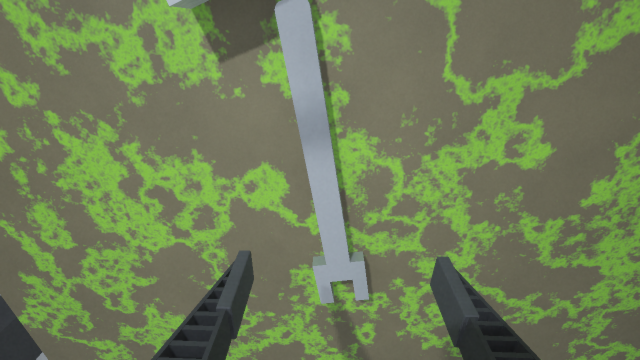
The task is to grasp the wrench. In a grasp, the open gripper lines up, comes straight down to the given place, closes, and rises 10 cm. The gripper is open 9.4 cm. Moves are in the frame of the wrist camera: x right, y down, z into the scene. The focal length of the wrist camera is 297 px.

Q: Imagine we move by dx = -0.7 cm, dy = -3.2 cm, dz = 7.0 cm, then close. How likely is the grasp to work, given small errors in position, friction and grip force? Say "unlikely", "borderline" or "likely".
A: borderline

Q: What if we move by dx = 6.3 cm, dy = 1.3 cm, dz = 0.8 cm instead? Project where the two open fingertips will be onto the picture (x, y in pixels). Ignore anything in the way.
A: [369, 285] and [541, 290]

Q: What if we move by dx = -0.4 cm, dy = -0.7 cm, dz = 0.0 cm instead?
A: [246, 251] and [425, 256]

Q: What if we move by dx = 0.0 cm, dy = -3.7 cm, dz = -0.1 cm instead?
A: [252, 195] and [433, 200]
